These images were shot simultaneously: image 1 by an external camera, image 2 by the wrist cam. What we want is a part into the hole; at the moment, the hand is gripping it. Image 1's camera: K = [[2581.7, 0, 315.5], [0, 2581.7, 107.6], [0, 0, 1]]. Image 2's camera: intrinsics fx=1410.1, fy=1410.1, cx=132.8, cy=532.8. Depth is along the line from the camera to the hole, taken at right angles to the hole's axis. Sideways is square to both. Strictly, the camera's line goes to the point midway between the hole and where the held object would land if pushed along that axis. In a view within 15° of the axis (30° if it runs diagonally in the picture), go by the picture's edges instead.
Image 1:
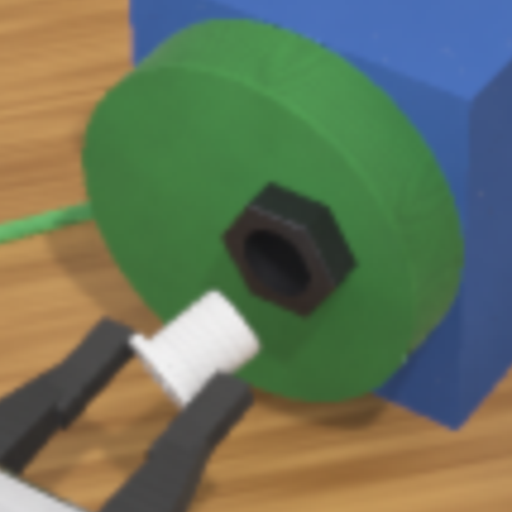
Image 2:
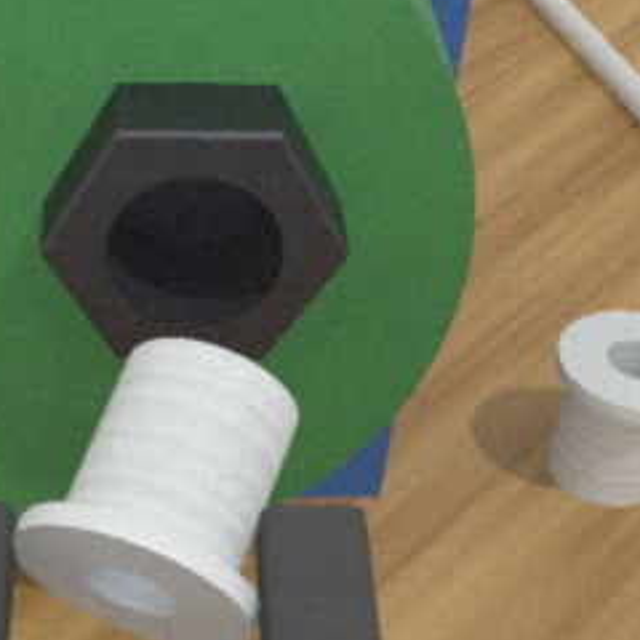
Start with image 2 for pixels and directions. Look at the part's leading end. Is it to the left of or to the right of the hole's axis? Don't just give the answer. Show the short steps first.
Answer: Leading end at [212, 392], hole at [194, 255]
Gap along the axis ≈ 17.0 mm
Pushed straight in, it lands at [207, 277]
Its miss has a component of 11.7 px right
Scale that way ≈ 10.6 px/mm
Offset = 11.7 / 10.6 = 1.1 mm
Final answer: right

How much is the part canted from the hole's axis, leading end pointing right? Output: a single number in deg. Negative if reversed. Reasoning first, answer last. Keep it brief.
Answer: Leading end at [212, 392]
10 mm back along its center line: [171, 490]
If it were straight, that would be at [215, 471]
The difference has a component of 45.0 px left
At about 12.07 px/mm, that's 45.0 / 12.07 = 3.7 mm
Its rear end leans asin(3.7 / 10) = 22° that way, so its leading end points right
Final answer: +22

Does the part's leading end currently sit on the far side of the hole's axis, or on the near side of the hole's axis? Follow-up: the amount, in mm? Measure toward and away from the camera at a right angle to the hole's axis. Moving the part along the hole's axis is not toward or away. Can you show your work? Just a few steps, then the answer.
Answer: Image 2: leading end at [212, 392], hole at [194, 255]
Image 1: leading end at [235, 320], hole at [276, 263]
Let g be the gap along the axis, d the offset away from image 2's camera, and s the offset to the right in image 2
s ≈ 1.1 mm
In image 2 it looks 11.7 mm out along the axis: 0.57 g + 0.82 d - 0.01 s = 11.7
In image 1 it looks 14.3 mm out along the axis: 0.79 g + 0.49 d - 0.36 s = 14.3
Solving: g = 17.1 mm, d = 2.4 mm
Final answer: 2.4 mm to the far side

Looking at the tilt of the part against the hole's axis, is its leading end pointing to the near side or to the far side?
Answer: near side
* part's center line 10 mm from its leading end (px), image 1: [198, 351]
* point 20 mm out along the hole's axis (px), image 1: [222, 318]
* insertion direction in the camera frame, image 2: [0.01, -0.72, 0.70]
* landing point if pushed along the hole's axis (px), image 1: [281, 273]

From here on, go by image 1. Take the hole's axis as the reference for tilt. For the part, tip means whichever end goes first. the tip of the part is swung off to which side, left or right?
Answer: right

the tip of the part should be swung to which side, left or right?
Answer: left
